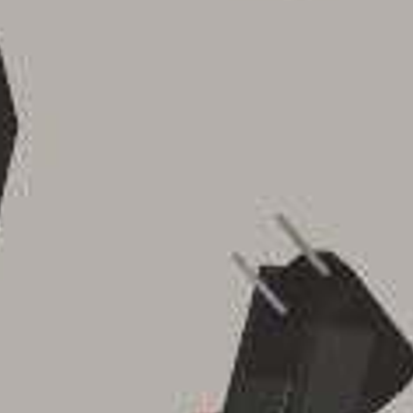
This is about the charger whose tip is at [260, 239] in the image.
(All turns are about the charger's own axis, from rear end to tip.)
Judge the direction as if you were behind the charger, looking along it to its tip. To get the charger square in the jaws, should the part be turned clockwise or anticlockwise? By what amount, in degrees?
2° anticlockwise

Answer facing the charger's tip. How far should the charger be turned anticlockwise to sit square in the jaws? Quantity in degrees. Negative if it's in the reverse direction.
-2
